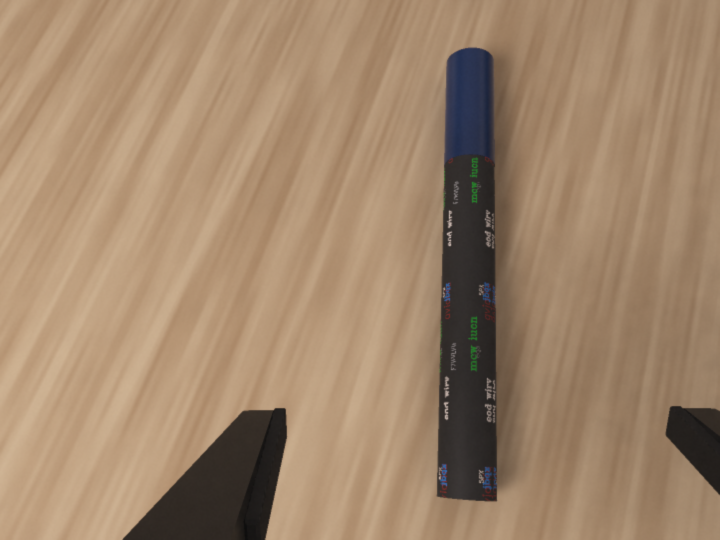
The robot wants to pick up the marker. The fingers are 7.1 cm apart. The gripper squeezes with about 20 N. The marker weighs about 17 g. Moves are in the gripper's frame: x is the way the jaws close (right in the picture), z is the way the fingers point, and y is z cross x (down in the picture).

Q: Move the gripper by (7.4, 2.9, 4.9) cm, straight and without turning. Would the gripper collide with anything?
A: No

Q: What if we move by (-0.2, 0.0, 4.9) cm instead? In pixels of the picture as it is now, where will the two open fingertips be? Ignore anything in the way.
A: (302, 323) and (567, 321)

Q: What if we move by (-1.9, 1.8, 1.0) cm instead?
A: (204, 471) and (539, 470)

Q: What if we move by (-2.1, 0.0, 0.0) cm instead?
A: (175, 422) and (554, 420)

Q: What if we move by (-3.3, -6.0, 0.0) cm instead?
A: (61, 88) and (512, 85)

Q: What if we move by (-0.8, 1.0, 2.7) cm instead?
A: (268, 399) and (569, 397)
